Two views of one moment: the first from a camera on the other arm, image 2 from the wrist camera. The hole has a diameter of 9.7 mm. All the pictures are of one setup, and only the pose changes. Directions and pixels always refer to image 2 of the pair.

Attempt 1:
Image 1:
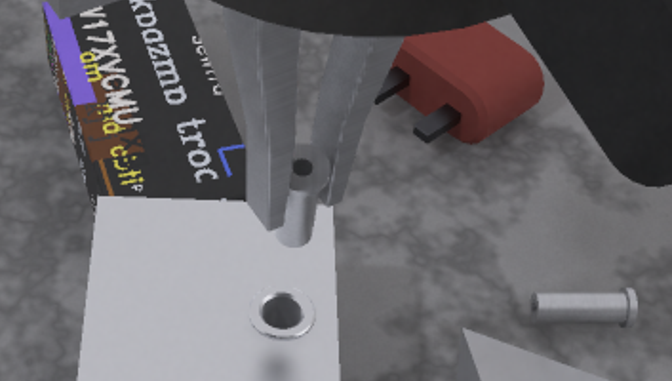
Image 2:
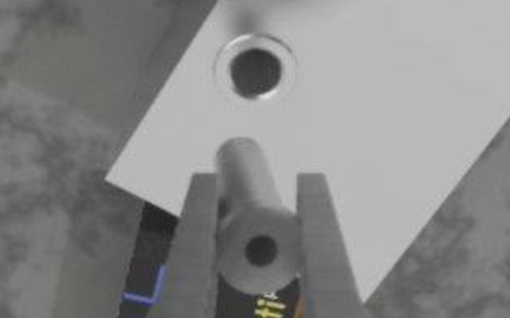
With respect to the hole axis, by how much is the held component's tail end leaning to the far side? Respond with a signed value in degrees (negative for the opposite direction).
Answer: -10

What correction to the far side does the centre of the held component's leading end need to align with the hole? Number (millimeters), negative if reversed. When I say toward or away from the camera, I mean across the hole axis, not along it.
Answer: -2.5

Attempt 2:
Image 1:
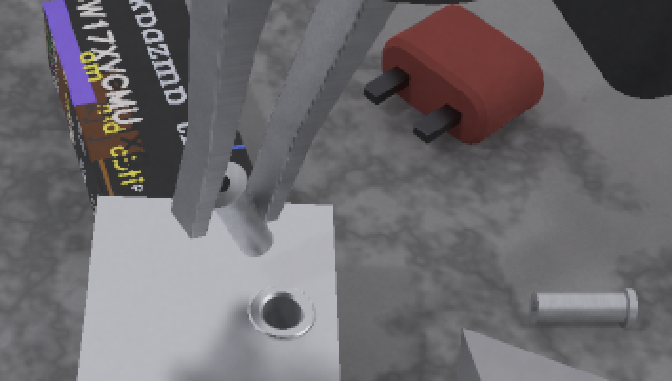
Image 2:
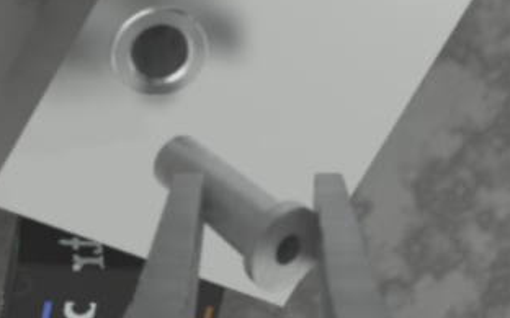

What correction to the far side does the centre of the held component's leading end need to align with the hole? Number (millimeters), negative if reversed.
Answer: -12.4

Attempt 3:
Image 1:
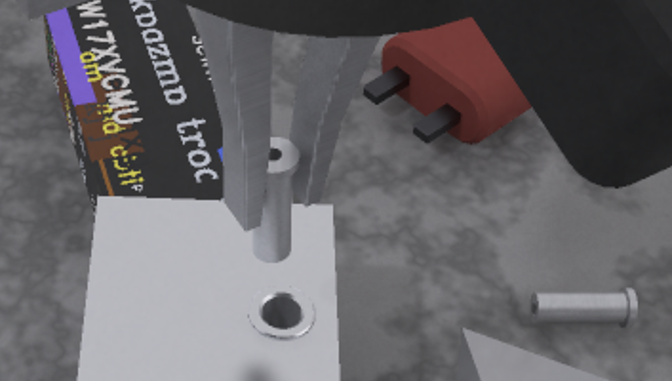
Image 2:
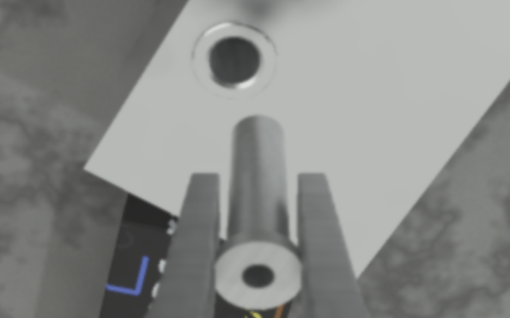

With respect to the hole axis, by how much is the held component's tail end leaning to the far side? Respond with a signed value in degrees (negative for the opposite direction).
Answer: +7

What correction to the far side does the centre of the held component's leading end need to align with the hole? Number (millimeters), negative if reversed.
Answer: -0.4

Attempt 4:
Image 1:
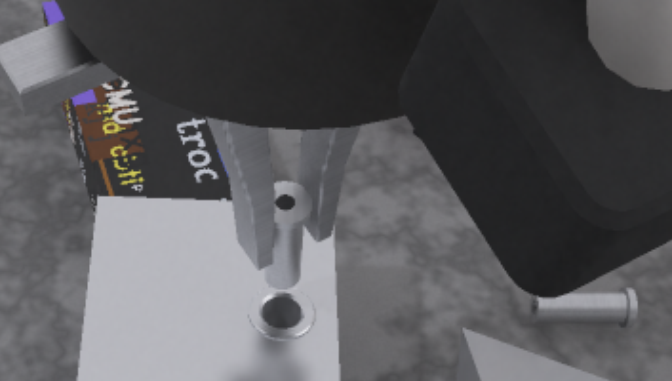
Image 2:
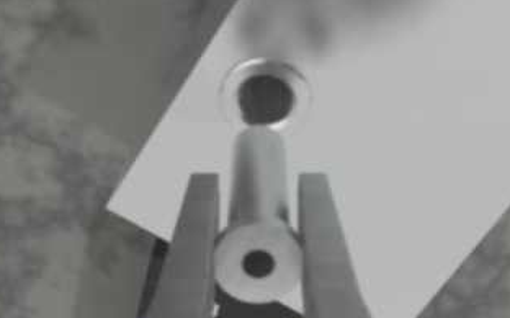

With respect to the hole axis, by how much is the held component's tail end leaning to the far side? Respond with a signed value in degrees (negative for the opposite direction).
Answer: -3

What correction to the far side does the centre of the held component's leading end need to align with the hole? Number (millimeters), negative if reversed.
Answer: -1.8
